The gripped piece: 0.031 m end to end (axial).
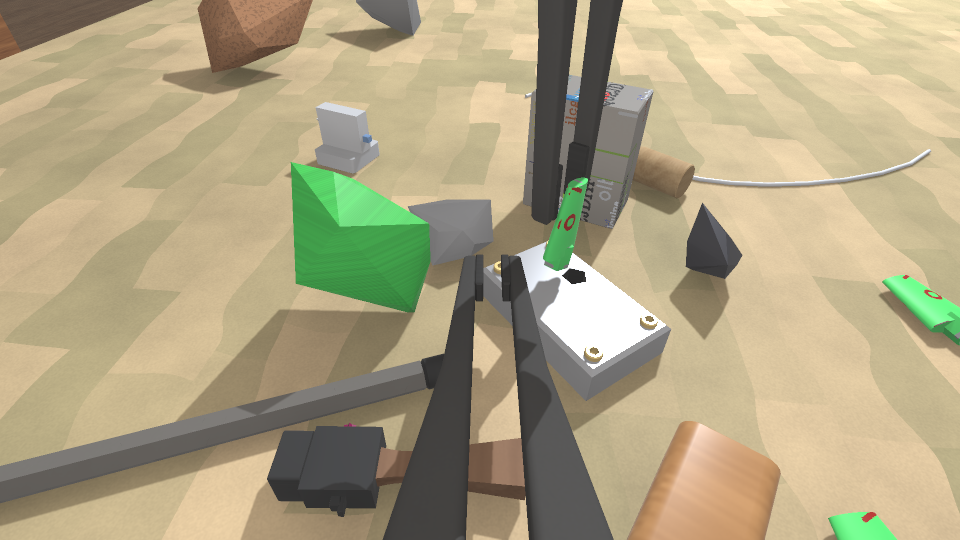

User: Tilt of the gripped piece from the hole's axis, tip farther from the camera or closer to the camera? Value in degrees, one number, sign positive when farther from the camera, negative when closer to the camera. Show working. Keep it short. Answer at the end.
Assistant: Tip at x=555, y=264
30 mm back along its center line: x=576, y=186
If it were straight, that would be at x=565, y=191
The difference has a component of 7.7 px farther from the camera
At about 1.6 px/mm, that's 7.7 / 1.6 = 4.8 mm
Its top leans asin(4.8 / 30) = 9° that way, so its tip points closer to the camera
Final answer: -9

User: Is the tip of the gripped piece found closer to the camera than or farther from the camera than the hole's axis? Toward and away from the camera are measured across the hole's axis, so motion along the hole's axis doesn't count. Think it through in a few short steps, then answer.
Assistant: Tip at x=555, y=264, hole at x=574, y=276
Gap along the axis ≈ 6.3 mm
Pushed straight in, it lands at x=553, y=278
Its miss has a component of 5.2 px closer to the camera
Scale that way ≈ 1.77 px/mm
Offset = 5.2 / 1.77 = 2.9 mm
Final answer: closer

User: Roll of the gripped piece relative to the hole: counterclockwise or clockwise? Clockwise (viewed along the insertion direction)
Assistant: counterclockwise

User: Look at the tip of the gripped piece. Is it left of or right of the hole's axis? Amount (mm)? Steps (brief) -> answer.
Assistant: Tip at x=555, y=264, hole at x=574, y=276
Gap along the axis ≈ 6.3 mm
Pushed straight in, it lands at x=553, y=278
Its miss has a component of 21.1 px left
Scale that way ≈ 2.78 px/mm
Offset = 21.1 / 2.78 = 7.6 mm
Final answer: 7.6 mm left

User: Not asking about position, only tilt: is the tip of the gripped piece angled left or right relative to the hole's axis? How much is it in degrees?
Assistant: 6° left
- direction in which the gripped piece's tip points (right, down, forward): [-0.16, 0.83, 0.53]
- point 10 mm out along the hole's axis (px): x=578, y=254
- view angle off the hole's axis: 50°
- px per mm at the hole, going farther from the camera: 1.8
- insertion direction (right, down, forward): [-0.02, 0.77, 0.64]
